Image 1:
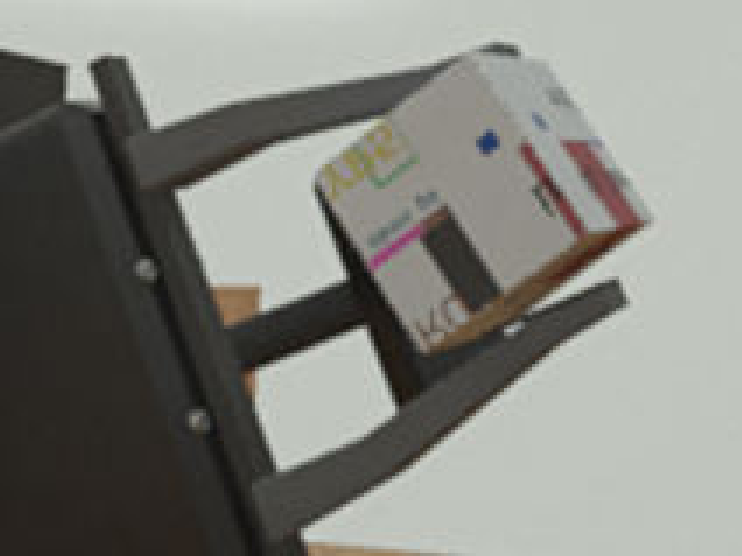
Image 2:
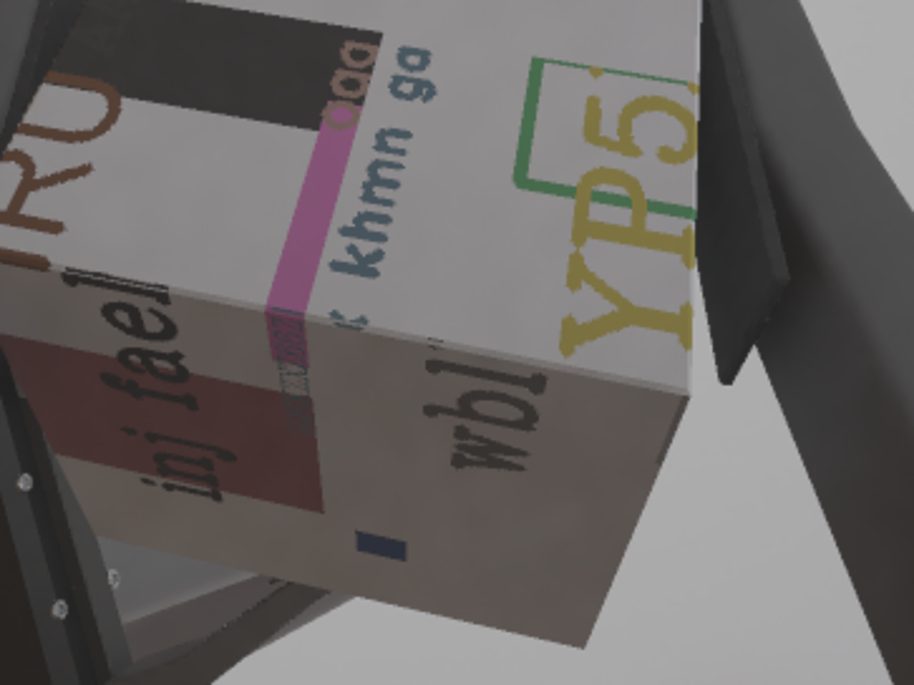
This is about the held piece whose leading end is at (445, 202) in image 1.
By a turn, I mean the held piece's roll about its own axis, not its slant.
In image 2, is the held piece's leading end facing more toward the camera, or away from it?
away

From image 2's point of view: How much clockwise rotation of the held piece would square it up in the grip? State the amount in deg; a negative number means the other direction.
-11

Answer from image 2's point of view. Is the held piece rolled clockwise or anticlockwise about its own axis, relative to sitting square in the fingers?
clockwise

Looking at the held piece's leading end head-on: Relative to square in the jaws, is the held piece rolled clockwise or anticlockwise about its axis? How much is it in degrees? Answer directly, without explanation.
anticlockwise, 11 degrees
